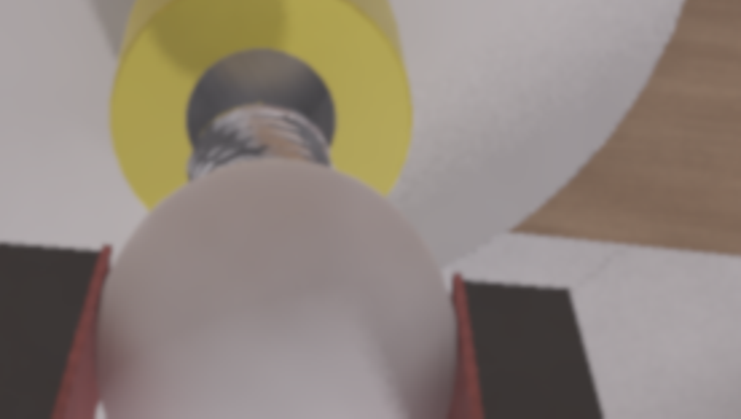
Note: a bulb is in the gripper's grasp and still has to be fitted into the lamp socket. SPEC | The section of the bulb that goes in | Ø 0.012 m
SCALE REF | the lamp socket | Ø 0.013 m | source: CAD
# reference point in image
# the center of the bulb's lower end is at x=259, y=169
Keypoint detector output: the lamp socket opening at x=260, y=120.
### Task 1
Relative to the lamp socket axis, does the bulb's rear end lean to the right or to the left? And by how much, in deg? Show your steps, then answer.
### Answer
Leading end at x=259, y=169
30 mm back along its center line: x=278, y=376
If it were straight, that would be at x=255, y=377
The difference has a component of 23.7 px to the right
At about 16.01 px/mm, that's 23.7 / 16.01 = 1.5 mm
Its rear end leans asin(1.5 / 30) = 3° that way, so its leading end points to the left
Answer: 3° right
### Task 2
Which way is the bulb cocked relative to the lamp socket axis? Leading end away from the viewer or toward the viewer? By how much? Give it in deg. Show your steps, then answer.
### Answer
If it were straight, the bulb would be seen about 25° from end-on
It's seen about 25° from end-on
Its rear end leans 25 - 25 = 0°
Answer: 0°
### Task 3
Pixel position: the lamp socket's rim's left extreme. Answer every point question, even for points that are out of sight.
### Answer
x=185, y=118
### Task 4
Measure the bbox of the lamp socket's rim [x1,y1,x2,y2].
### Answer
[185, 48, 336, 190]
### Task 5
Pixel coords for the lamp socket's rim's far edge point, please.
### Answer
x=259, y=190
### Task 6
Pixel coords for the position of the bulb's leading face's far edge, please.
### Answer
x=258, y=235
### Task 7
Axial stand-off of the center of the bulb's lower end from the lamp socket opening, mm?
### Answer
9.2 mm
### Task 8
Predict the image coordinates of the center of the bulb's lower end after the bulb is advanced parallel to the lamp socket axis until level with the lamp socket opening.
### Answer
x=261, y=123
